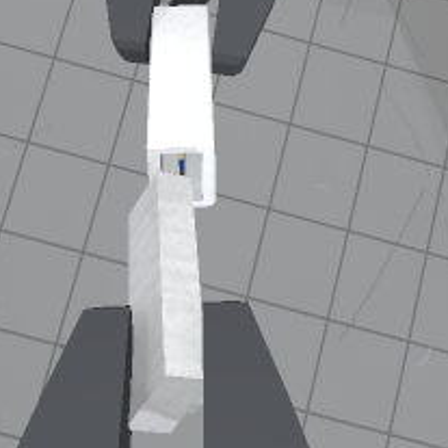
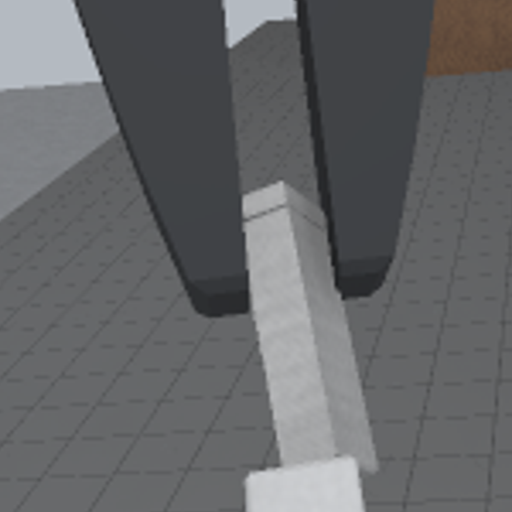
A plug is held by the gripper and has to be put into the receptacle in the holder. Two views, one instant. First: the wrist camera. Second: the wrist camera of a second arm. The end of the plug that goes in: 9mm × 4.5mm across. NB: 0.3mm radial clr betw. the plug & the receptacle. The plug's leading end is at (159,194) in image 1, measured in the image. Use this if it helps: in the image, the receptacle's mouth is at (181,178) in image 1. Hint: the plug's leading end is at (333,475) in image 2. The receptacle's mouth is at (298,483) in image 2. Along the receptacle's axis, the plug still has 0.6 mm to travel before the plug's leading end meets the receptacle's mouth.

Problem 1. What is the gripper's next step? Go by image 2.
Tilt the plug's rear end 3° right, pivoting on its tip. Twist it 25° counterclockwise, as seen from its rear end. Shift the plug 2.7 mm left and 2.3 mm toward the camera. Then guide it straight in.

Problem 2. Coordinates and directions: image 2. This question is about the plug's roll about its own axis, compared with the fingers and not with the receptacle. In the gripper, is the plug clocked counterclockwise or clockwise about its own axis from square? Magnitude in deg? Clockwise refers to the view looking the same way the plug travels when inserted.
25° clockwise

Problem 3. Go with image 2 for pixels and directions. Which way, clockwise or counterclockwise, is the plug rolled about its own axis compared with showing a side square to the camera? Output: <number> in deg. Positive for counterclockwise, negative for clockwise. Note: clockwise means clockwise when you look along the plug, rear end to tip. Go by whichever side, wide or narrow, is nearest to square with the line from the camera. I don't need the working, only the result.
-20
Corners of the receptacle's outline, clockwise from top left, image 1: (159,154), (202,152), (203,200), (162,202)
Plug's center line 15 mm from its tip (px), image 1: (164,321)
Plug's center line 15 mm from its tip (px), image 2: (297,293)
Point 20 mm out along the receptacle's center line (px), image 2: (268,238)
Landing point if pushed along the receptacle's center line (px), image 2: (334,483)
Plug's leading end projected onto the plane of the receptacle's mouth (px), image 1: (159,189)
